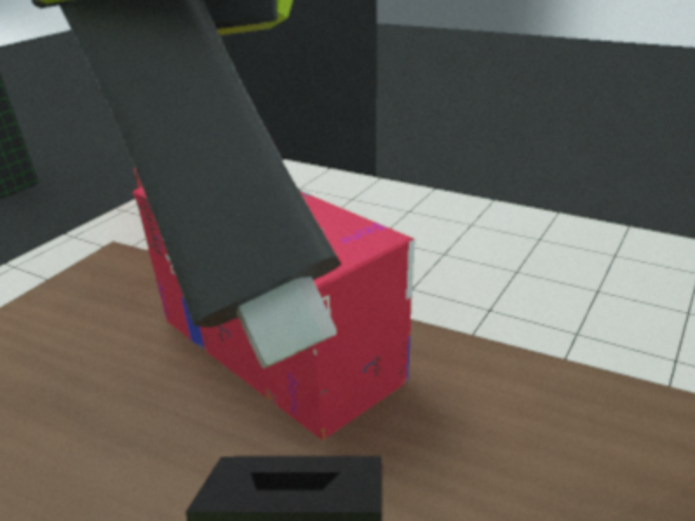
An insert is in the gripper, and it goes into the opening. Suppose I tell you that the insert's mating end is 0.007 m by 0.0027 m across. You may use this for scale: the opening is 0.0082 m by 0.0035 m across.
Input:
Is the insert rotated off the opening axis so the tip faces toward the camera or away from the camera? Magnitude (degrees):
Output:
toward, 17°

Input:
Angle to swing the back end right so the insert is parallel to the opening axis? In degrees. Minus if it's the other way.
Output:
22

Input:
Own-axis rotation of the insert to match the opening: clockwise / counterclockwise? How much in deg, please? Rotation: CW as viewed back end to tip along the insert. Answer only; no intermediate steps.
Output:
clockwise, 3°

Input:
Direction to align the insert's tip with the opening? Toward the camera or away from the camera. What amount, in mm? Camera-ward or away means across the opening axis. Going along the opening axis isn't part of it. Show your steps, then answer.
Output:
Tip at (297, 351), opening at (292, 481)
Gap along the axis ≈ 11.8 mm
Pushed straight in, it lands at (304, 484)
Its miss has a component of 4.0 px toward the camera
Scale that way ≈ 5.13 px/mm
Offset = 4.0 / 5.13 = 0.8 mm
Answer: away, 0.8 mm

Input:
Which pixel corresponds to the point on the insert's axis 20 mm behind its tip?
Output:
(192, 127)

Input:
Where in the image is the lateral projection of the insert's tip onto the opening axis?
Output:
(284, 350)
